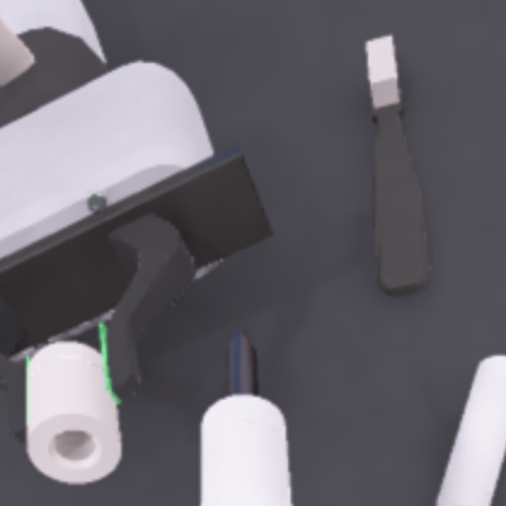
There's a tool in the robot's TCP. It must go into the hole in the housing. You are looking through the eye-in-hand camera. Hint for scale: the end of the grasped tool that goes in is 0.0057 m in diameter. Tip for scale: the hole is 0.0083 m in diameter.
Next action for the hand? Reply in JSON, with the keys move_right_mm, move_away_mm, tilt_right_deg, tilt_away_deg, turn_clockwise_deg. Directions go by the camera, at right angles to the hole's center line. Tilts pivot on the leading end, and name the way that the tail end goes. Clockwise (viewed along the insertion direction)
{"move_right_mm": -35.9, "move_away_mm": 26.6, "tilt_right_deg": 8, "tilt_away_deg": -3, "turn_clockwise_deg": 0}
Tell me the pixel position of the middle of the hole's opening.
[75, 449]
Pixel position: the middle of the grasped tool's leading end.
[240, 327]
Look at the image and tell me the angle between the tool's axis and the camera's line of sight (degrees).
35°
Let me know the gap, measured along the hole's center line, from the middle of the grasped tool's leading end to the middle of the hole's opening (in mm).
2 mm
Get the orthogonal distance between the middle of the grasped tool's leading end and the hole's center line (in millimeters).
45 mm
